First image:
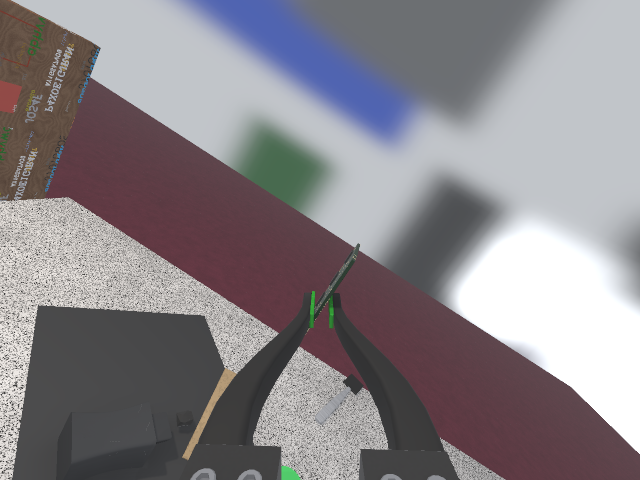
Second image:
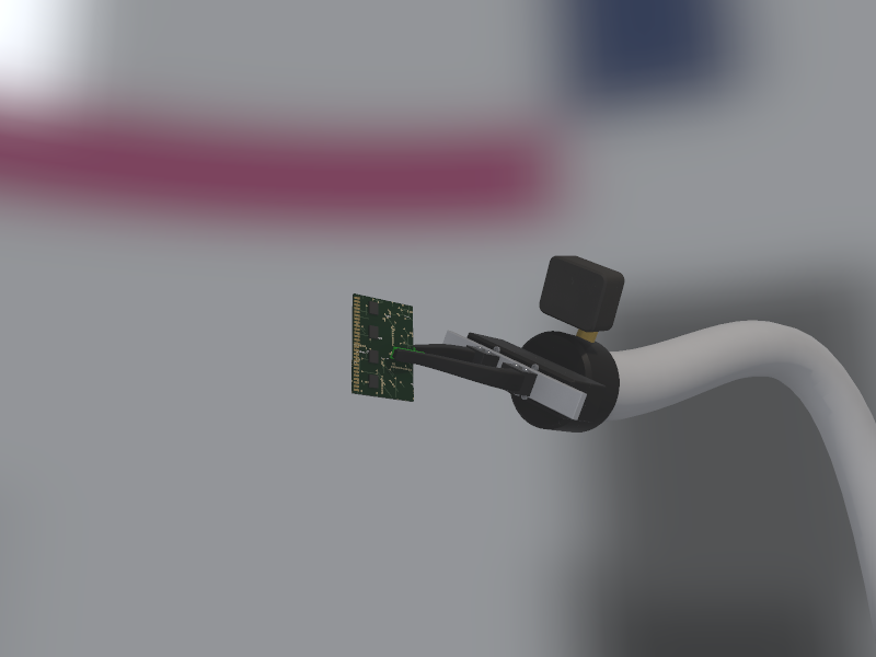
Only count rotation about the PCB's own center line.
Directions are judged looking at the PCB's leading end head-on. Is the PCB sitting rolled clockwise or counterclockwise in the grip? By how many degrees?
30 degrees counterclockwise
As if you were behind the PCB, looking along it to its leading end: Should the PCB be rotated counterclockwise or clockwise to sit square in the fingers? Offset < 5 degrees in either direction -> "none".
Counterclockwise
